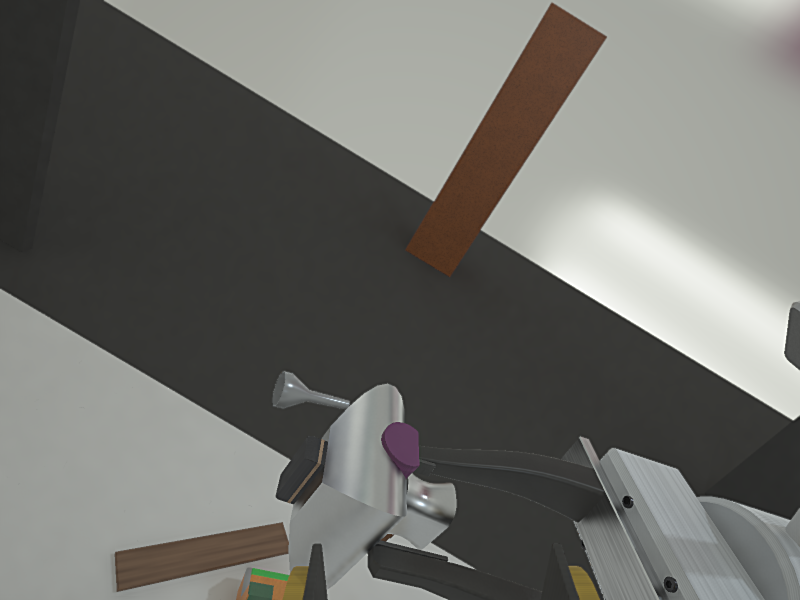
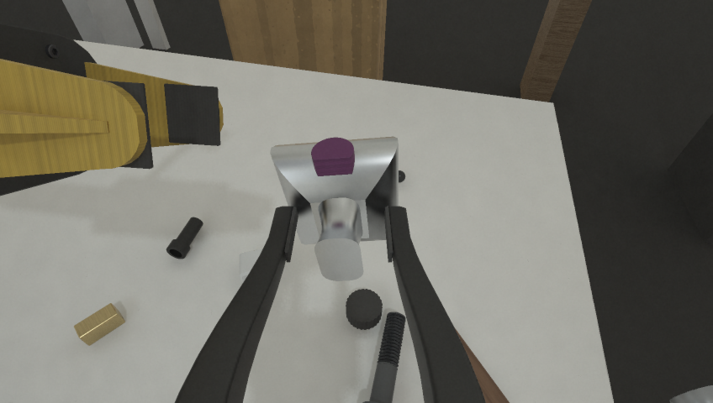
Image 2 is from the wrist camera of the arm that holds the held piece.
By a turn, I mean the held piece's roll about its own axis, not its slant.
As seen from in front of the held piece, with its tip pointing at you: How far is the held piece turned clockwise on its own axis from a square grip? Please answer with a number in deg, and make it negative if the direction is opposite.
5

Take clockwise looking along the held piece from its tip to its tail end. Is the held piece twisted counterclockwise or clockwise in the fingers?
clockwise

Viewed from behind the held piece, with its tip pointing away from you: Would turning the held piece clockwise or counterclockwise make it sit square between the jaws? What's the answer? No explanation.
clockwise
